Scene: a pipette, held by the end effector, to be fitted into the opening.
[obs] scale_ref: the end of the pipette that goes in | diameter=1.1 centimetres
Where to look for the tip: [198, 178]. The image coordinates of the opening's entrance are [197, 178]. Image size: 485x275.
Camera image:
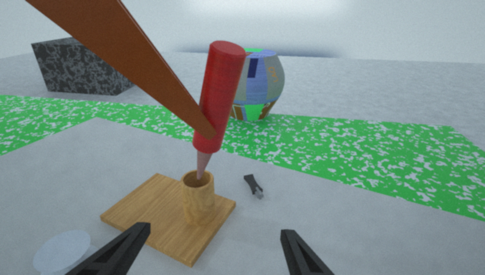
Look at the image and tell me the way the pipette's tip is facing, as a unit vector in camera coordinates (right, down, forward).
[-0.25, 0.76, 0.60]

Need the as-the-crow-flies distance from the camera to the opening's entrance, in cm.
17.1 cm

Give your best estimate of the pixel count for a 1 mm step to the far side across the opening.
0.9

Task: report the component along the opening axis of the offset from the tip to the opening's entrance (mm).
2.8

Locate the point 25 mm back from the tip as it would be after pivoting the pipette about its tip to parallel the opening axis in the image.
[195, 144]

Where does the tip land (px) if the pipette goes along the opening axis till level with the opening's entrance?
[199, 181]

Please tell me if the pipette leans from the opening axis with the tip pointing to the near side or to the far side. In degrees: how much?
13° to the far side

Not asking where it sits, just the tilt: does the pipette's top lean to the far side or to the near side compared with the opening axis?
Near side

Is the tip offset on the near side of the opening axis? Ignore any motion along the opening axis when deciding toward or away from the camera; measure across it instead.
Yes

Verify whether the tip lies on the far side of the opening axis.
No

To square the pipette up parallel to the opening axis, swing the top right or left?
Left
